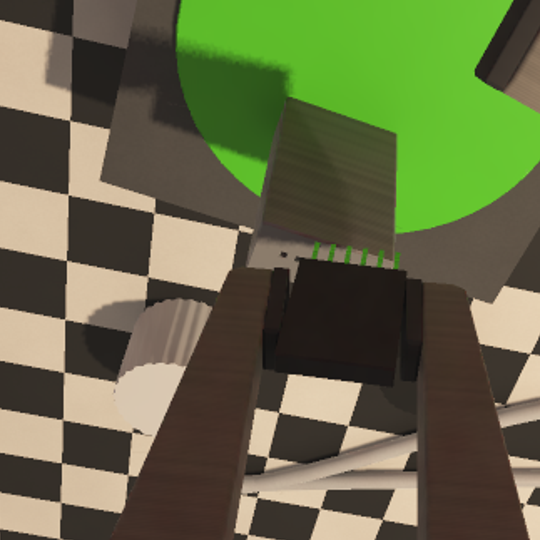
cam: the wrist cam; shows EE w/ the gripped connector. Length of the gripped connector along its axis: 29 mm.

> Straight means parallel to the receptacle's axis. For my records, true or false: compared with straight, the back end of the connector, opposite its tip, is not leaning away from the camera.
True
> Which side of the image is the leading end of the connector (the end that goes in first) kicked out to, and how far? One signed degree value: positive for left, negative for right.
-4.0°
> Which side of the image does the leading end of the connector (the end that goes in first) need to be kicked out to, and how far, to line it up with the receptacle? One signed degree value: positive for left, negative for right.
4.0°
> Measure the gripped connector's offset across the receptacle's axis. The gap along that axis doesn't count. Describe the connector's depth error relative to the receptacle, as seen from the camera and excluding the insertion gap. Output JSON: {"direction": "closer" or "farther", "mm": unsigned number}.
{"direction": "closer", "mm": 8}
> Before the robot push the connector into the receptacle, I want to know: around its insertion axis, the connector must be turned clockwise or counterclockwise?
Clockwise
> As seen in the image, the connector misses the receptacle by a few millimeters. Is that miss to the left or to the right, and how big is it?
To the right, 6 mm
